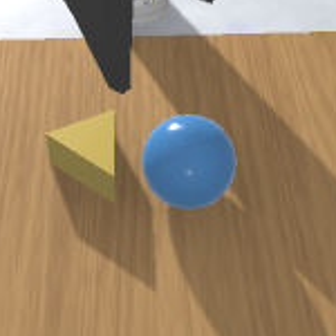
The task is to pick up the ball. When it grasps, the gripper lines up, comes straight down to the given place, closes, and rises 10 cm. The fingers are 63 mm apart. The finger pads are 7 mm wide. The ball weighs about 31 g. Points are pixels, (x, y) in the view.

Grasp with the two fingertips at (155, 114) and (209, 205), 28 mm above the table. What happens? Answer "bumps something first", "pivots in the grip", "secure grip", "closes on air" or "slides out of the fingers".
secure grip
